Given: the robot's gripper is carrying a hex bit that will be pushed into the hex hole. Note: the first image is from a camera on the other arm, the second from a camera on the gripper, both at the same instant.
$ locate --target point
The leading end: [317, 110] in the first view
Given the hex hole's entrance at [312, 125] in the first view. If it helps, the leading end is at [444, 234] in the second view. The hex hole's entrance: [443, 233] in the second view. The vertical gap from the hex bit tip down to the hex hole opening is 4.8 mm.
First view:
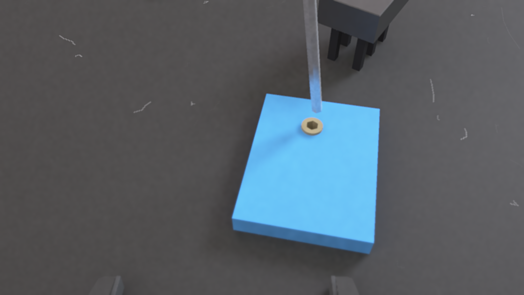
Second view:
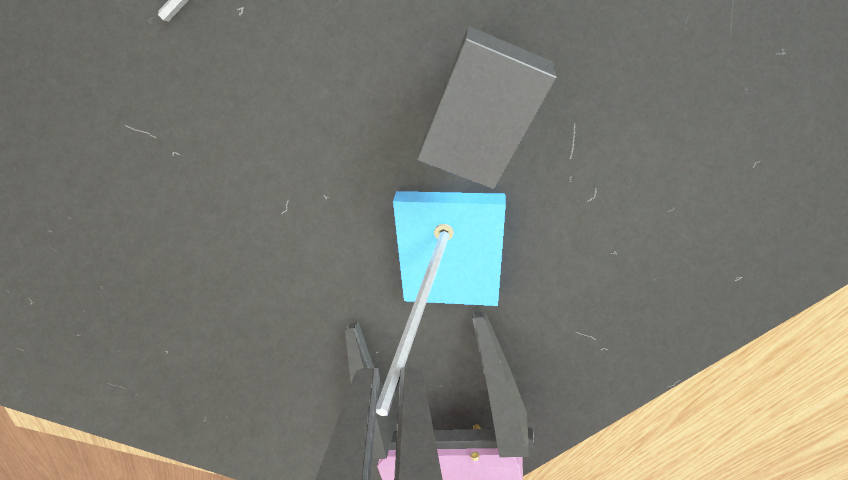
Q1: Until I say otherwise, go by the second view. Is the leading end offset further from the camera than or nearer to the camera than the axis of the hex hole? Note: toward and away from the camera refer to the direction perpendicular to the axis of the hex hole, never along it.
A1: nearer
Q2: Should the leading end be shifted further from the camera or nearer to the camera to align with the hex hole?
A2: further
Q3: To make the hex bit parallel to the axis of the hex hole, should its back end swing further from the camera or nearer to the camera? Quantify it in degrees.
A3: nearer, 1°
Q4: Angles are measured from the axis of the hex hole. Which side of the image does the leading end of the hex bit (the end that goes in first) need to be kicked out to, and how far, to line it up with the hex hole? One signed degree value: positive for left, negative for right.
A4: 8°
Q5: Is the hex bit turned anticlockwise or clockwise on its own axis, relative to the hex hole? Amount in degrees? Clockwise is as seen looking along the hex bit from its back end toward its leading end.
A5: Hard to tell from this view: probably between 18° clockwise and 12° anticlockwise. I'd look again from closer, or from another side.
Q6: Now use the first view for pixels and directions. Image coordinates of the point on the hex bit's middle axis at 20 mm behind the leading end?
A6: [314, 65]
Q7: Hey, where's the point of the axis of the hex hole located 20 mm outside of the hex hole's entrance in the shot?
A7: [317, 83]
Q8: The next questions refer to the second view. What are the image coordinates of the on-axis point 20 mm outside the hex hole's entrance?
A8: [439, 267]
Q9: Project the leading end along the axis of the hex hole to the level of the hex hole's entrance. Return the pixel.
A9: [445, 227]
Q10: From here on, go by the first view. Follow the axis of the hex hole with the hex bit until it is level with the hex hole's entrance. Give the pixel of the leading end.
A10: [315, 119]
